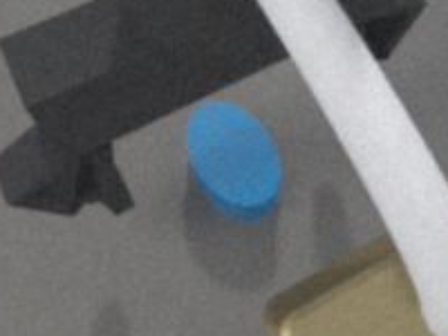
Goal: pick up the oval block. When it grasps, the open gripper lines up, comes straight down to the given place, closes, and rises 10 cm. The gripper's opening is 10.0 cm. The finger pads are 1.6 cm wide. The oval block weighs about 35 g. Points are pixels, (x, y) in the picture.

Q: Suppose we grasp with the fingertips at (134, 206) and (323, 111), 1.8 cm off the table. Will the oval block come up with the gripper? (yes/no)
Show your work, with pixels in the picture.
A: Way in: clear.
The fingers overlap it by 0.5 cm from their tips.
Width at the pads: 3.7 cm
Once gripped, the pads press on it head-on.
Weight: about 35 g
Center of mass: (233, 160), 0.1 cm horizontally from the middle of where it's gripped
The pads can hold that.
Answer: yes
